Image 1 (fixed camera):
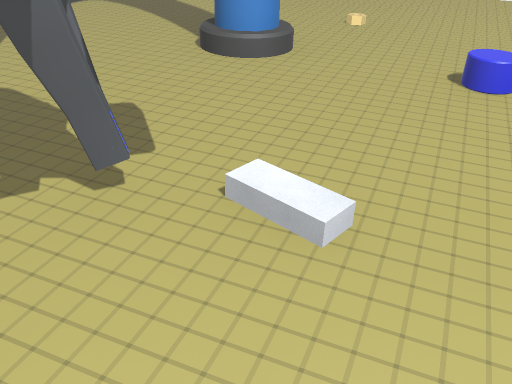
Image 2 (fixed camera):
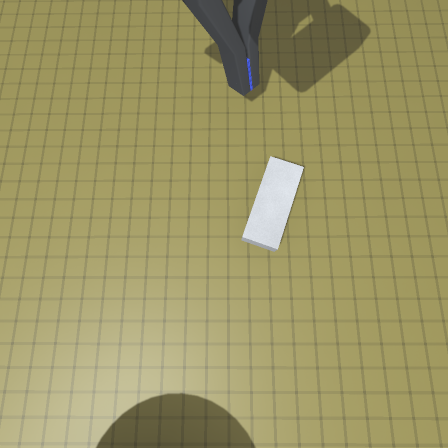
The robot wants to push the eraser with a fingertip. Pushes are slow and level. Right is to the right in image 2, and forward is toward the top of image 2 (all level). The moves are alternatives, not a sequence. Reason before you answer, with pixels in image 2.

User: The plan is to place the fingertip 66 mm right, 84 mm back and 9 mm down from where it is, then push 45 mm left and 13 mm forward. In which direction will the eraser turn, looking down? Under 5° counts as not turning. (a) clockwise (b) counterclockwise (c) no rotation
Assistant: Center of mass: [272, 203]
Path: [351, 212] to [278, 191]
Looking along the push, its line passes 8 mm right of the center of mass.
Pushing on the right turns it counterclockwise.
Answer: b

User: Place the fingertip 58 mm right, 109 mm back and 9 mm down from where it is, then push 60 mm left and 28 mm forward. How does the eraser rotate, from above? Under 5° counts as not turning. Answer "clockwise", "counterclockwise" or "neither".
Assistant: Center of mass: [272, 203]
Path: [343, 252] to [242, 207]
Looking along the push, its line passes 10 mm left of the center of mass.
Pushing on the left turns it clockwise.
Answer: clockwise

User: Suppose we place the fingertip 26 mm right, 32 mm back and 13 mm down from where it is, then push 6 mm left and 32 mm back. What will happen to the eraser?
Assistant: Center of mass: [272, 203]
Path: [281, 138] to [275, 182]
The line of the push goes through the center of mass.
That leaves almost no lever to turn it.
Answer: It slides along with almost no turn.
